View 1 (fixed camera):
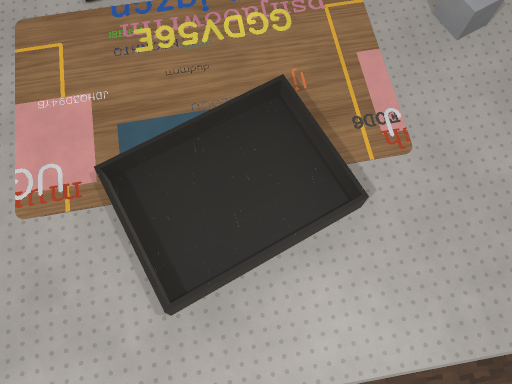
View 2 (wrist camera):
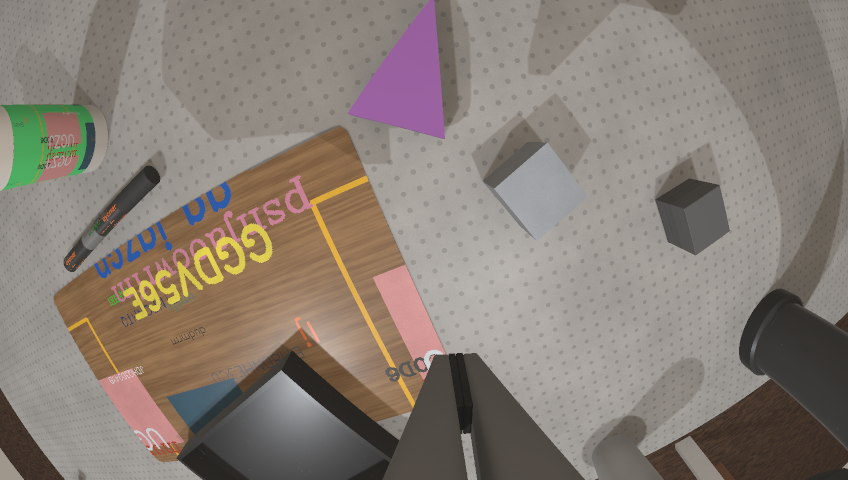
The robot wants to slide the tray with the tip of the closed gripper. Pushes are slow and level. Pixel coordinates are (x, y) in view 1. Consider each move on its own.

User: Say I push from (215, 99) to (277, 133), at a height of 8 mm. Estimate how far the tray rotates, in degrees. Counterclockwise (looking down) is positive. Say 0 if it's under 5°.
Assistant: -25

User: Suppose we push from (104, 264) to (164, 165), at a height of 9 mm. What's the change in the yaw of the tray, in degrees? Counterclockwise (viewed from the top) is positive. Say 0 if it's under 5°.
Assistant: -26

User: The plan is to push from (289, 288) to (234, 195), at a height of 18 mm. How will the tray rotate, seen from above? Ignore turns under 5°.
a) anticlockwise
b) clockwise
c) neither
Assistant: c

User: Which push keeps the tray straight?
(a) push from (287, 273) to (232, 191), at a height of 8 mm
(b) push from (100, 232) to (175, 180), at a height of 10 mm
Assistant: (a)

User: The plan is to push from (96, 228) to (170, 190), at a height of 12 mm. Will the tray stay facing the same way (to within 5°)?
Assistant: No

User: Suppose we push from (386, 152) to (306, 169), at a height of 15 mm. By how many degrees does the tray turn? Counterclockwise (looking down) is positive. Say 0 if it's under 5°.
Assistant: 0

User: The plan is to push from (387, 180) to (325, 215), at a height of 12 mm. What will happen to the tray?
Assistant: It slides, and turns clockwise by about 15° (seen from above).

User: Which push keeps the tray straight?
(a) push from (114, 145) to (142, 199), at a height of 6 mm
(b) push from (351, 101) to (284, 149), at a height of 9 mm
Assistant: (b)

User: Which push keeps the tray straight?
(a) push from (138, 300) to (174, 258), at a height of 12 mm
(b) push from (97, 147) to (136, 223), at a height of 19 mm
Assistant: (a)

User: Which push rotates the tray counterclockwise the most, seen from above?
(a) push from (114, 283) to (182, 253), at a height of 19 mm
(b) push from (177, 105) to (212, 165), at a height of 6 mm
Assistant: (a)
